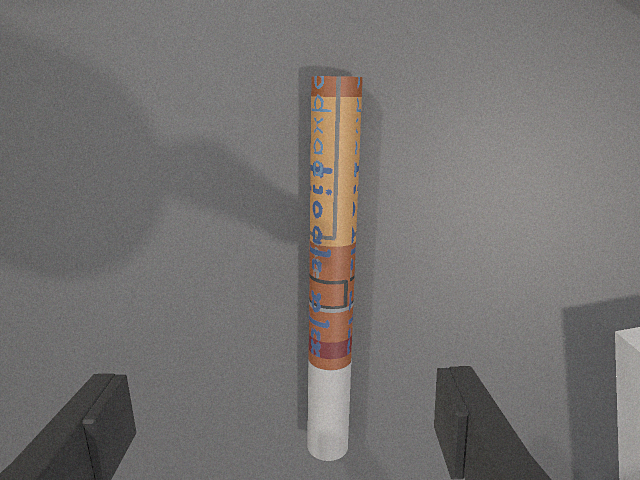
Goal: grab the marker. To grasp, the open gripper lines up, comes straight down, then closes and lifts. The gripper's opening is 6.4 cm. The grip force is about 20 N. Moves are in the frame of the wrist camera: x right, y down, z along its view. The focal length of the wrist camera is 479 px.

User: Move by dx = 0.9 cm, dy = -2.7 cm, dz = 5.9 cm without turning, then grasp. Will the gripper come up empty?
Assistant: Yes

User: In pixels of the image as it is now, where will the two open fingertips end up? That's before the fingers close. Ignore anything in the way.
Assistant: [228, 262] and [419, 258]
